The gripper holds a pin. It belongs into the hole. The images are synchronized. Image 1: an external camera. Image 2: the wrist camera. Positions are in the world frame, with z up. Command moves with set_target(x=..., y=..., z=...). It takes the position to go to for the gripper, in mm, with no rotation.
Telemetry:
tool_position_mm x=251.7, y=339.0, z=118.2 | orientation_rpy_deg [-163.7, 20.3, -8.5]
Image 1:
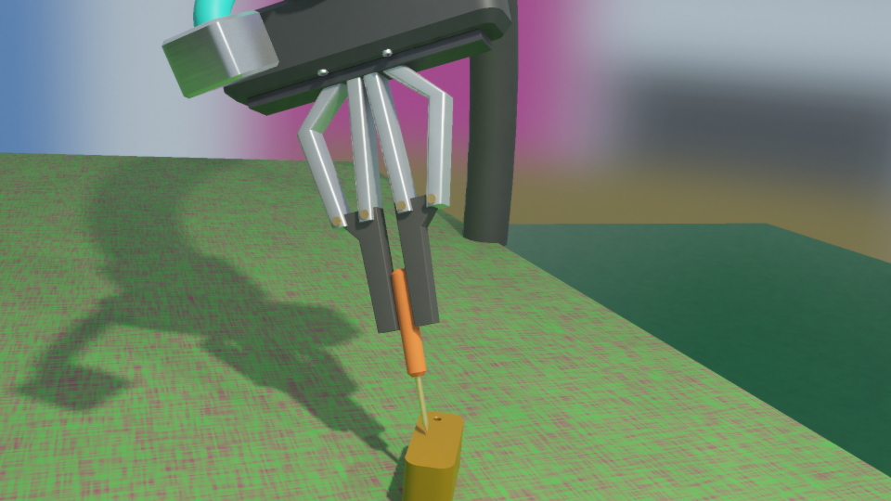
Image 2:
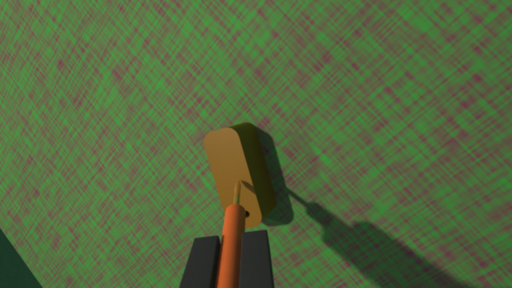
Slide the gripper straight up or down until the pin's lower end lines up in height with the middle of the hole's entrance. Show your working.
Now at x=251.7, y=339.0, z=118.2
Move by x=0.0, y=0.0, z=-1.6
x: 251.7 + 0.0 = 251.7
y: 339.0 + 0.0 = 339.0
z: 118.2 - 1.6 = 116.6
=> set_target(x=251.7, y=339.0, z=116.6)

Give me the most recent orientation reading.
[-163.7, 20.3, -8.5]
